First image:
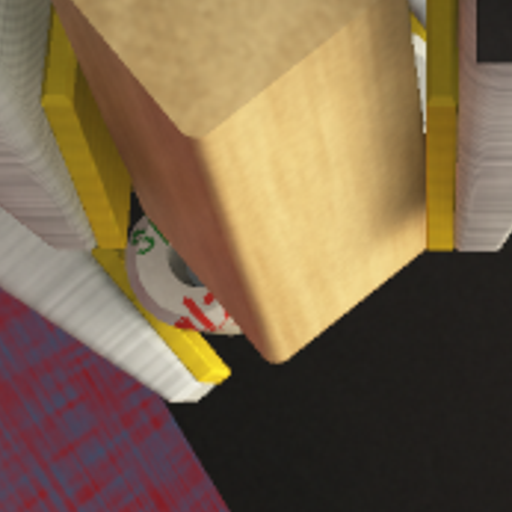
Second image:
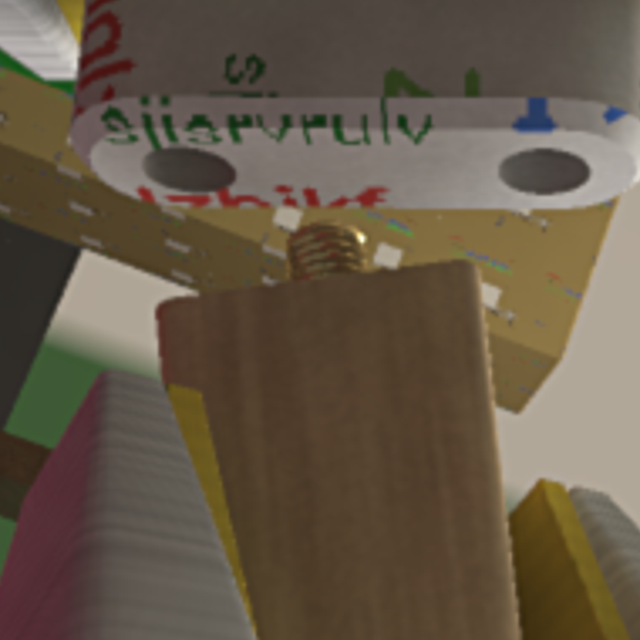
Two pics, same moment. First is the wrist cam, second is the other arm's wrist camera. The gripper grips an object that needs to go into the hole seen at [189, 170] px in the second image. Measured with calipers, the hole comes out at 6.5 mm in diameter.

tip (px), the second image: (325, 243)
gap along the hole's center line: 2.0 mm
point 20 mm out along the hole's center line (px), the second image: (164, 441)
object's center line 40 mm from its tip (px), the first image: (250, 79)
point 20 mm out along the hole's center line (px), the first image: (159, 238)
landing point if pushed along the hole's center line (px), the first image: (303, 256)
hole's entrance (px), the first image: (197, 256)

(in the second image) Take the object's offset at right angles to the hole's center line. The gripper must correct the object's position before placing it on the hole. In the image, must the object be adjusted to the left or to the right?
To the left

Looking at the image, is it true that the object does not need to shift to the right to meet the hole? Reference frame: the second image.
Yes

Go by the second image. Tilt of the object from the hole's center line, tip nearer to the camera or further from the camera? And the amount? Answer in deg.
further, 13°

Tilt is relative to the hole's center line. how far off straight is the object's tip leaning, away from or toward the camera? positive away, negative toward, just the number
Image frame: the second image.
+13°
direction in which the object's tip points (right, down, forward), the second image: [-0.15, -0.86, 0.48]
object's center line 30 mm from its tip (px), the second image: (362, 613)

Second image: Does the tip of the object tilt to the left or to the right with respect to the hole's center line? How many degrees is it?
left, 7°

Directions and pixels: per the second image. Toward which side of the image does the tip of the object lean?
Left

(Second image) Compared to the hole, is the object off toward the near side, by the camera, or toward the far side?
Toward the far side, 5.1 mm.
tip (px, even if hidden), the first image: (301, 255)
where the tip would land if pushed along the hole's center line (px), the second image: (326, 219)

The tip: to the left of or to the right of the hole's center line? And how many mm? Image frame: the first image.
right, 11.2 mm

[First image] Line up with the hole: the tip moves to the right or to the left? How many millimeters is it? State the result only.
left, 11.2 mm
